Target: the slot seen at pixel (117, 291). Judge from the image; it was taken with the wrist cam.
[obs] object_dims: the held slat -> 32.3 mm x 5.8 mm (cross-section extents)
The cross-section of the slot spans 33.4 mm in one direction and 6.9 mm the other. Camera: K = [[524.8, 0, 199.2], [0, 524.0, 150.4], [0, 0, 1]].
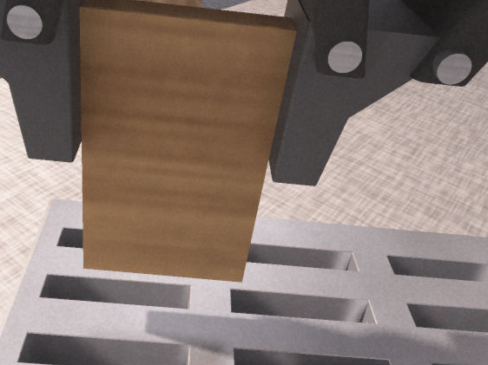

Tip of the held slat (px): (164, 265)
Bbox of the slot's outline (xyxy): [39, 273, 190, 308]
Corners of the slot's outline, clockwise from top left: (47, 273), (190, 285), (190, 308), (39, 296)
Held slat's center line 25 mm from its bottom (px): (174, 167)
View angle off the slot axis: 42.0 degrees
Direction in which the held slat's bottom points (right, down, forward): [-0.11, 0.84, 0.54]
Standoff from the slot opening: 14 mm
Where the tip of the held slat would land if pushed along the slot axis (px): (159, 310)
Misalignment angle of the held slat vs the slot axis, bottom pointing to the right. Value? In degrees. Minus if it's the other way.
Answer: 0.0
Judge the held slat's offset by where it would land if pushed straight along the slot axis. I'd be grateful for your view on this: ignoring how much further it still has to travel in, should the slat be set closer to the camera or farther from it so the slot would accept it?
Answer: farther
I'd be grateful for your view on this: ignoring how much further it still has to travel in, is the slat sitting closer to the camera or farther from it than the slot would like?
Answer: closer
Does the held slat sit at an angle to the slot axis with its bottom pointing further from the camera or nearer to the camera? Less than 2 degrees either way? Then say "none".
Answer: none
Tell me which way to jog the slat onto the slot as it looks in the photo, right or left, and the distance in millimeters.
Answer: Left, 10 millimeters
